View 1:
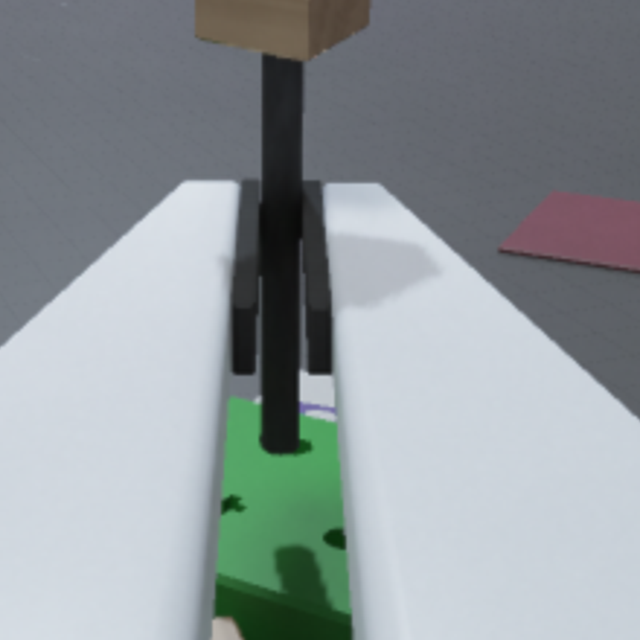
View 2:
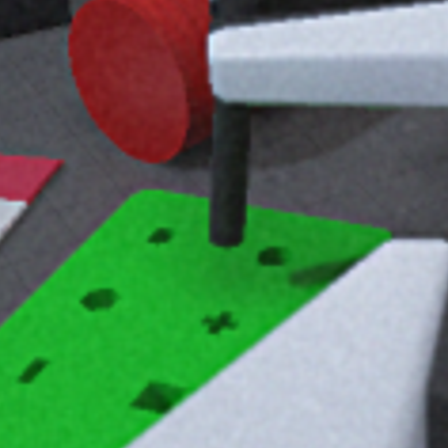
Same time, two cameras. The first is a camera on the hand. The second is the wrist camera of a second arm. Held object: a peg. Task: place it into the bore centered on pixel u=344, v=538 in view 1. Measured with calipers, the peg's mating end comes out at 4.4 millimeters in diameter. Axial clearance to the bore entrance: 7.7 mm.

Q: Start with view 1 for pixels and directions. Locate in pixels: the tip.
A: (279, 444)
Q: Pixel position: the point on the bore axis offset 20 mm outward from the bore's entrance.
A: (344, 355)
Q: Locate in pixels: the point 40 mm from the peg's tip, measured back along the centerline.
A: (282, 100)
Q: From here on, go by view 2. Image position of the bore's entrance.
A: (275, 256)
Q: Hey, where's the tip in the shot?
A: (226, 238)
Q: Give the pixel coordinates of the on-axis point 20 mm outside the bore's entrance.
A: (262, 114)
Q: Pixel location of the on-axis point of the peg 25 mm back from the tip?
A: (235, 48)
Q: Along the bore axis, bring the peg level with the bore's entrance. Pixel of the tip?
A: (231, 292)
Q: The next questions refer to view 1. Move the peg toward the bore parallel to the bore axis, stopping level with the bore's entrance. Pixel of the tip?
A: (279, 511)
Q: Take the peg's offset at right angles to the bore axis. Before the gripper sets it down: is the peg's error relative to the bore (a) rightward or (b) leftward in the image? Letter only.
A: b
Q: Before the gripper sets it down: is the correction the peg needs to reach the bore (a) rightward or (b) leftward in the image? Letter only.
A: a
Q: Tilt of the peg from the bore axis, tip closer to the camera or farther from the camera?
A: farther
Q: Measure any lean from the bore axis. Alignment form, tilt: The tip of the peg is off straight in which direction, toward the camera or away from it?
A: The tip is off straight by 7° away from the camera.
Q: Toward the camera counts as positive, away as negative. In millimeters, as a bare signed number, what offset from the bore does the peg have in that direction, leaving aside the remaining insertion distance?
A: -5.3
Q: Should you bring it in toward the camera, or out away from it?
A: In toward the camera
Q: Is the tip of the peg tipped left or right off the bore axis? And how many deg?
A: left, 1 degree
